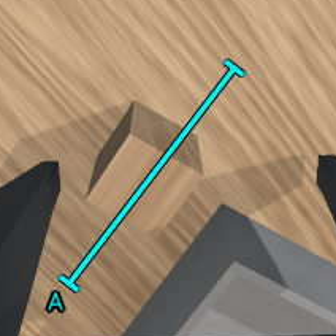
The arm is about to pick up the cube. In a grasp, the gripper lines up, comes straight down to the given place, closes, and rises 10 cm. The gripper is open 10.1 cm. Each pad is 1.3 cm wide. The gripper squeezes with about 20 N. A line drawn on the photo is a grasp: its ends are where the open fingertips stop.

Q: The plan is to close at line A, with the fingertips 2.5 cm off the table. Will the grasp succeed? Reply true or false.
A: true
